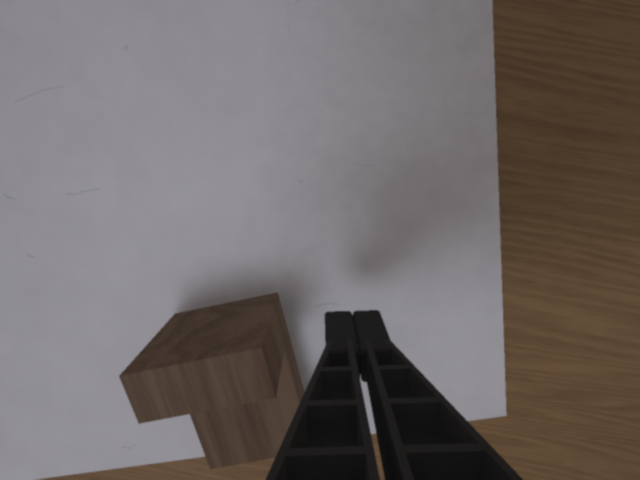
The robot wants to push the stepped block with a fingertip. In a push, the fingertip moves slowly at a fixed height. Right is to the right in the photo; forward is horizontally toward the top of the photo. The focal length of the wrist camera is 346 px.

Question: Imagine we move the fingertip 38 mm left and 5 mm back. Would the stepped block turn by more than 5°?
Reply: Yes

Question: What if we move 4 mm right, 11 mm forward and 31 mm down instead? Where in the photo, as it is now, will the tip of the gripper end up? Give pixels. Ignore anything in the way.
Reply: (355, 266)

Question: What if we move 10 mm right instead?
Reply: (380, 323)

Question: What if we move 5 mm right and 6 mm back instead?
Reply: (366, 340)

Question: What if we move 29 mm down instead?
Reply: (346, 292)

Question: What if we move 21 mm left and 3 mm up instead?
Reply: (294, 327)

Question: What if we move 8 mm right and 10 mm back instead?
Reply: (373, 347)

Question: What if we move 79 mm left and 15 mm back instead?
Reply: (138, 362)
